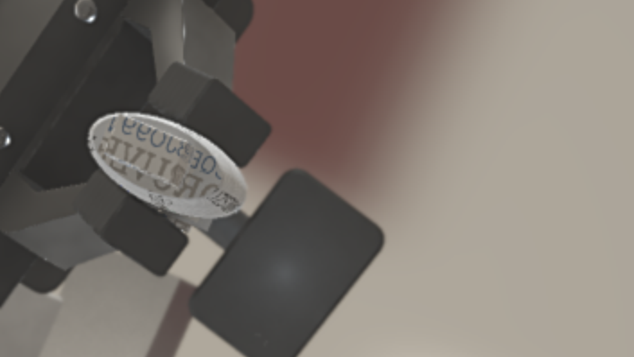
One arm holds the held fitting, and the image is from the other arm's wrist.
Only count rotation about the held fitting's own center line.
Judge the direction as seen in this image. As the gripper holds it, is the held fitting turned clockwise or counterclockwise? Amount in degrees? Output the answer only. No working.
counterclockwise, 13 deg

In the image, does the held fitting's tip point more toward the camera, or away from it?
toward

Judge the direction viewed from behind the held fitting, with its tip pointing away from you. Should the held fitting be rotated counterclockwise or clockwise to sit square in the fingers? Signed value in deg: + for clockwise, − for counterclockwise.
-13

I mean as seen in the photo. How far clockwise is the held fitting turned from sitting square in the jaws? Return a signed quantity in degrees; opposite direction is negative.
-13
